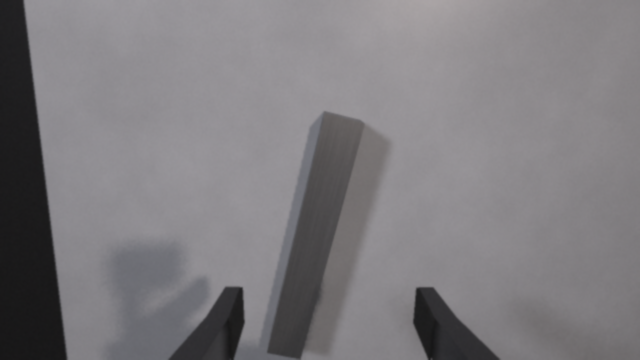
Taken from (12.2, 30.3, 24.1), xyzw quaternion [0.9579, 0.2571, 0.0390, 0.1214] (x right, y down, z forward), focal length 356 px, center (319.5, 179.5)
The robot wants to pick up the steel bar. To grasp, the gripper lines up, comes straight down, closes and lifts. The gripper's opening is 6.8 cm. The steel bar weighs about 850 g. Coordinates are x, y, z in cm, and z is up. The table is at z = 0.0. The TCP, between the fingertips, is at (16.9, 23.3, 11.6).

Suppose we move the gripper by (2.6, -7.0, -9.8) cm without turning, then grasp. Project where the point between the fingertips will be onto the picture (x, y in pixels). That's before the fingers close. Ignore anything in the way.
(305, 313)

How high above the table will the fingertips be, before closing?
1.7 cm

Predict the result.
It swings in the fingers, since they grip too far from its center of mass.

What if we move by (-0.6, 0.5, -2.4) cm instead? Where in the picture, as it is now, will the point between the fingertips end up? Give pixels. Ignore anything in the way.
(321, 259)

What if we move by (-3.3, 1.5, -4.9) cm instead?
(285, 197)

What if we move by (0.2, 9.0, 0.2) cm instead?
(469, 108)

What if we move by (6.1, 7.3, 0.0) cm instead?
(565, 227)

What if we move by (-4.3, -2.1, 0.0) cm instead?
(207, 297)

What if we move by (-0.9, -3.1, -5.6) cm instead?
(284, 280)
